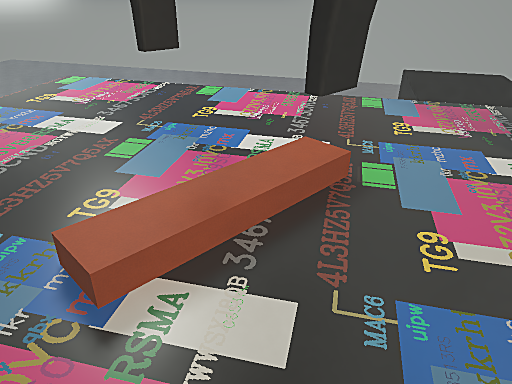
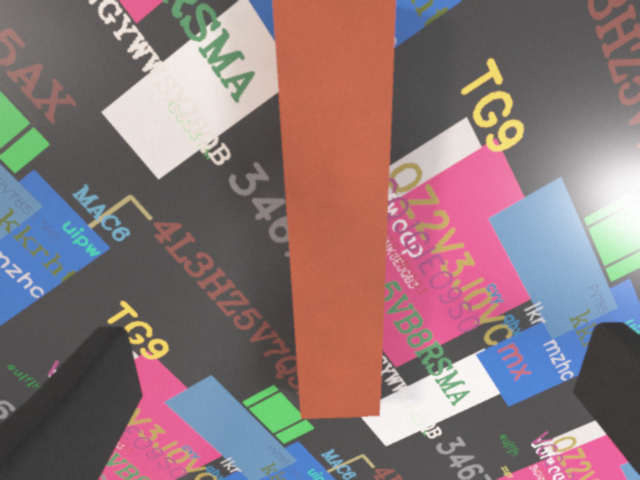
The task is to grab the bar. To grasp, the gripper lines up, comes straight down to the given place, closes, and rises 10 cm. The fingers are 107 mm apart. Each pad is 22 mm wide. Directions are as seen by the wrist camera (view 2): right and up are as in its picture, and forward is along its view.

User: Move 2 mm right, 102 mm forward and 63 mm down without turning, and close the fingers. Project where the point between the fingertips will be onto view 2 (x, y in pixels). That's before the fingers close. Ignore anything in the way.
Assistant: [343, 427]

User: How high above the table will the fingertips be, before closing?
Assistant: 7 mm

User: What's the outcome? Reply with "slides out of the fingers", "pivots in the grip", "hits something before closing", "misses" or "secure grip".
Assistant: misses

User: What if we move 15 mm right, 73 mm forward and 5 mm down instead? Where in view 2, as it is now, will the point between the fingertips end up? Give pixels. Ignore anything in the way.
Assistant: [379, 321]
